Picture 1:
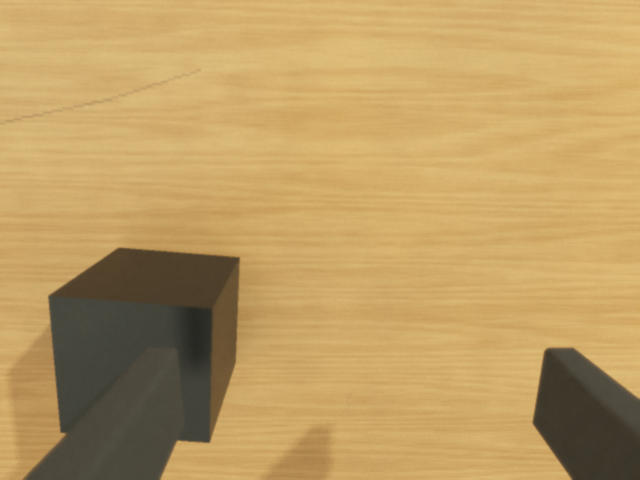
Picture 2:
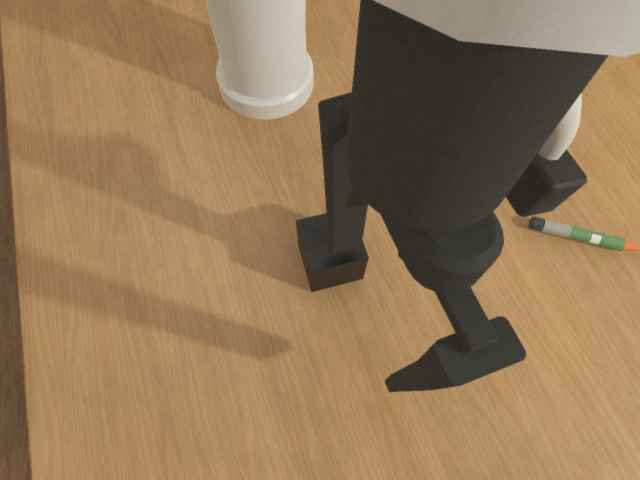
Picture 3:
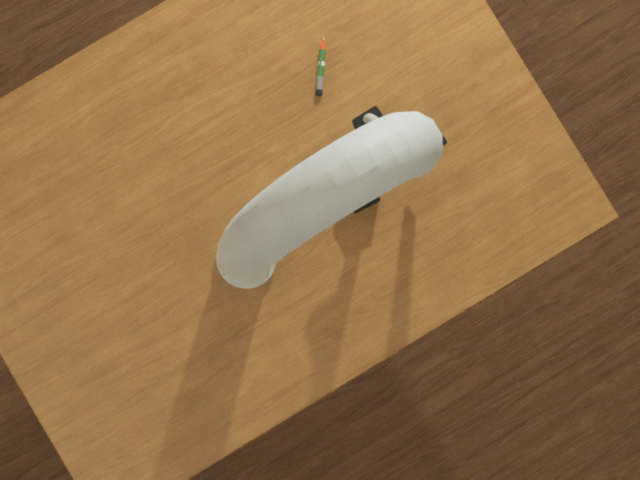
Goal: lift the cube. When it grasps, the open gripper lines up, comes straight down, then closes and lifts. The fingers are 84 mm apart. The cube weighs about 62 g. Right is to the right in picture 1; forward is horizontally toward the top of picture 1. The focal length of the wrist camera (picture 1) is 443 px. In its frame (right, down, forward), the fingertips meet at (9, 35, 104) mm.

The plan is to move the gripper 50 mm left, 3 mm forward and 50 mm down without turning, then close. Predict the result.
It's held firmly, and lifts cleanly.

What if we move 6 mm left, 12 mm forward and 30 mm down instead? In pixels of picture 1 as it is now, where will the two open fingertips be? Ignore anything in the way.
(186, 290) and (473, 290)
